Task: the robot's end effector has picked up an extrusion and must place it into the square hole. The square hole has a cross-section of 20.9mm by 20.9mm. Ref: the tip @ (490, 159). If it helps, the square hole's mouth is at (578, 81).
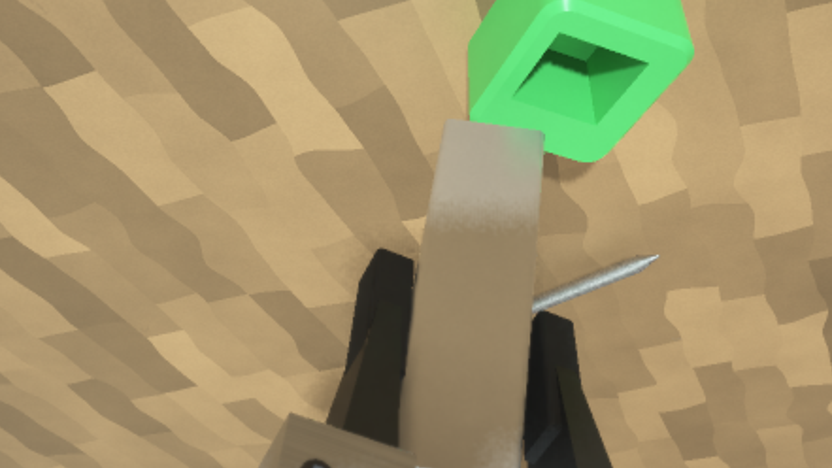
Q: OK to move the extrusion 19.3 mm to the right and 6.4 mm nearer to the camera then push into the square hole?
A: No. Tilt the extrusion's tail end 7° to the right and 4° further from the camera, pivoting on its tip. Turn it 22° clockwise, as seen from its tail end. Then make that move, and slide it straight in.
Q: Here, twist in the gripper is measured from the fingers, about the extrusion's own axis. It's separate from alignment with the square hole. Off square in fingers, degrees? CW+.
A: -22°
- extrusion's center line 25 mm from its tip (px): (477, 258)
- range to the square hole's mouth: 19.0 cm
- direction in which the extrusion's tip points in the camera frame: [0.13, -0.67, 0.73]
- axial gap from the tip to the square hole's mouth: 13.4 mm
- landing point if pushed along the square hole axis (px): (488, 110)
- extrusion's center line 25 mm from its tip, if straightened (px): (495, 264)
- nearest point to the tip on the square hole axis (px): (585, 130)
